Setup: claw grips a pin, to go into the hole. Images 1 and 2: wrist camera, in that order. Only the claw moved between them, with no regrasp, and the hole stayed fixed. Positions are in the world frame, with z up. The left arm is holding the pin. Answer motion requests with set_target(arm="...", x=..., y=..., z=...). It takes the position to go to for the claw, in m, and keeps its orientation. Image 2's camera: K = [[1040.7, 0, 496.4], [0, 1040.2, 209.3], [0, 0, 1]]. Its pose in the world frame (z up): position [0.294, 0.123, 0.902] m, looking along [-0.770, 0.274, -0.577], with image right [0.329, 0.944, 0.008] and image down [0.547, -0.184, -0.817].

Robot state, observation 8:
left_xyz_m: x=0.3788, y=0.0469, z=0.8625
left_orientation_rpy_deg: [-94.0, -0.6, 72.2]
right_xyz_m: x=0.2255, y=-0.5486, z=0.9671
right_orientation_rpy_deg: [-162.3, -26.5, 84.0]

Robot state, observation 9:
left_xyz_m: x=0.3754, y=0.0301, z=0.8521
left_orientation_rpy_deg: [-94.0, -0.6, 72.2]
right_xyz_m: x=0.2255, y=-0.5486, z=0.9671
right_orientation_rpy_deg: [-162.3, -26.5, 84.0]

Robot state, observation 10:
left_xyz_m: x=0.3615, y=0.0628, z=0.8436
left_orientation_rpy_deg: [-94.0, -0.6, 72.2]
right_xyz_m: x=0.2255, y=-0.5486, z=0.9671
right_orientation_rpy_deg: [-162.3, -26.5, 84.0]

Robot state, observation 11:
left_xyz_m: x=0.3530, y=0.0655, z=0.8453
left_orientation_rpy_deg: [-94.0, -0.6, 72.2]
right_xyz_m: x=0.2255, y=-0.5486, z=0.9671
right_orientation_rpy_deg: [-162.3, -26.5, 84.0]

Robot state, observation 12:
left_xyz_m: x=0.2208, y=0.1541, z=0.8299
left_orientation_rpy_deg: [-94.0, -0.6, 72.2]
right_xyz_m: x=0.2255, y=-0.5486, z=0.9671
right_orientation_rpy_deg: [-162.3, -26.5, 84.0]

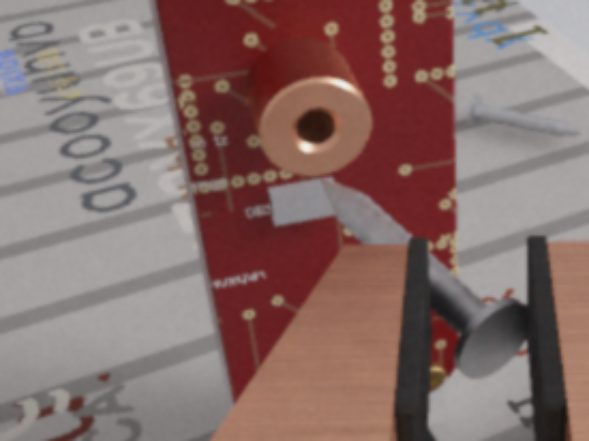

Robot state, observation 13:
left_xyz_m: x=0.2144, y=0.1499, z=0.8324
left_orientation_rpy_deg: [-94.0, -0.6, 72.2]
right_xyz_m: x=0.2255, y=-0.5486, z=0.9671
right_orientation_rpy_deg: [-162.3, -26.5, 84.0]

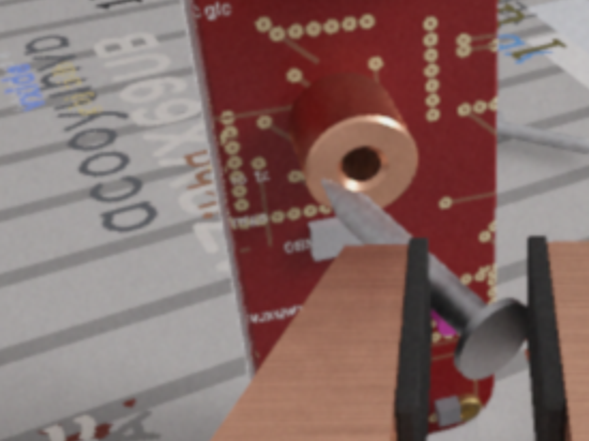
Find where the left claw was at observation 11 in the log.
x=0.3530, y=0.0655, z=0.8453
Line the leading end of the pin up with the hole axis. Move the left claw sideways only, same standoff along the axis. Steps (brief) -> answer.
Now at x=0.2144, y=0.1499, z=0.8324
Move by x=0.0000, y=0.0053, z=-0.0006
x: 0.2144 + 0.0000 = 0.2144
y: 0.1499 + 0.0053 = 0.1552
z: 0.8324 - 0.0006 = 0.8318
Answer: set_target(arm="left", x=0.2144, y=0.1552, z=0.8318)
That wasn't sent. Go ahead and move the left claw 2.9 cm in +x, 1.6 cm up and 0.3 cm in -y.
set_target(arm="left", x=0.2434, y=0.1469, z=0.8484)
